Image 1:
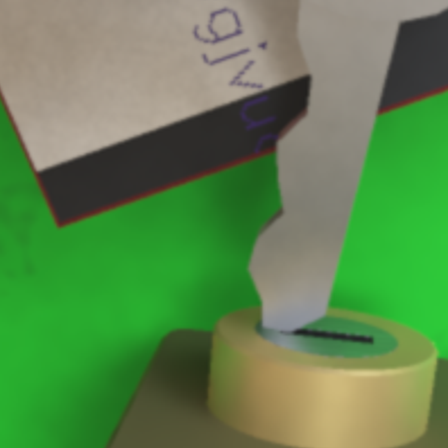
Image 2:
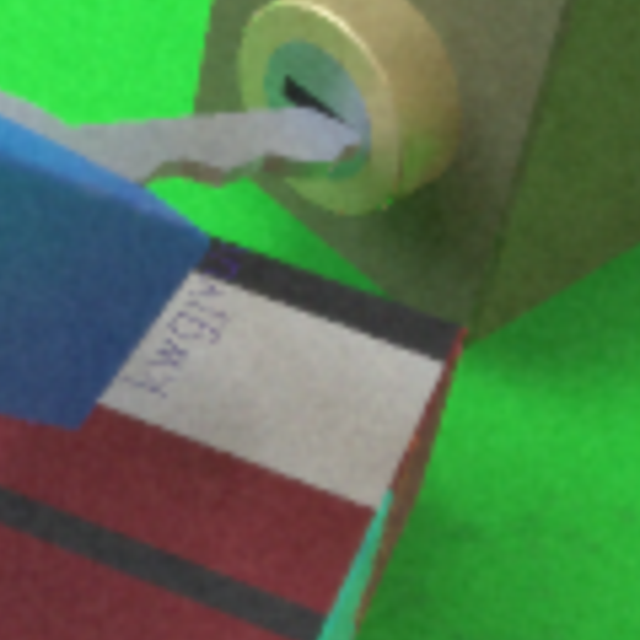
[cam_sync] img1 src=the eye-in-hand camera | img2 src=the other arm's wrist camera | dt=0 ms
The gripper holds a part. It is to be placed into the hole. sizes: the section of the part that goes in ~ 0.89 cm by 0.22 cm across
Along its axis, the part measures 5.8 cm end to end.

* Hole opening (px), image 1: (327, 335)
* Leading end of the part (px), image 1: (277, 324)
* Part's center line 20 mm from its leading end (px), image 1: (316, 152)
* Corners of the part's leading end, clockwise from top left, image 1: (265, 315), (291, 321), (288, 332), (263, 326)
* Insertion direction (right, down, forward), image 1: [-0.13, 0.94, 0.32]
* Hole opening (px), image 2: (317, 110)
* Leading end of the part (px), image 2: (349, 140)
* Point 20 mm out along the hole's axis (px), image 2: (168, 188)
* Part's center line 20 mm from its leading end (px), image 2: (202, 154)
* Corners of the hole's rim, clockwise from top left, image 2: (286, 73), (353, 126), (348, 148), (281, 94)
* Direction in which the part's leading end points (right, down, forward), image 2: [0.76, -0.10, 0.64]
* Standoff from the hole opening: 0.6 mm
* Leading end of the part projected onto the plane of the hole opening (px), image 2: (354, 138)
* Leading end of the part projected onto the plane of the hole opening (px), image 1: (276, 329)
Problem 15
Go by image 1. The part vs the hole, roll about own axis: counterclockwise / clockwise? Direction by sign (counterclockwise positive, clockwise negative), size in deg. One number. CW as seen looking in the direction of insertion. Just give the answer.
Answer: -1
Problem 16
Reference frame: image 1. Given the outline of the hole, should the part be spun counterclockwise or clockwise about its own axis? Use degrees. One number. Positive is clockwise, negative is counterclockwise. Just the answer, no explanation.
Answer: -1
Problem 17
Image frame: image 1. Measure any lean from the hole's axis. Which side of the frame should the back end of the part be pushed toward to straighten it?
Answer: Left
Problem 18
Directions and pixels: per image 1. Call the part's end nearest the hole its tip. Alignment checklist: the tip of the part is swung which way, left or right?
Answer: left
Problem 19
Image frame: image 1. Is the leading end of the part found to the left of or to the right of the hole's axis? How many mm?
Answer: Left, 5.2 mm
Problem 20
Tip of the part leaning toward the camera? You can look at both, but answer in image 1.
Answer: No
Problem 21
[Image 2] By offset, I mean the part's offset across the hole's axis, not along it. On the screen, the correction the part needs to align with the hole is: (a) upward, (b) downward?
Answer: (a) upward
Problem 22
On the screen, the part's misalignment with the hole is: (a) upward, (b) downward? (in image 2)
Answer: (b) downward
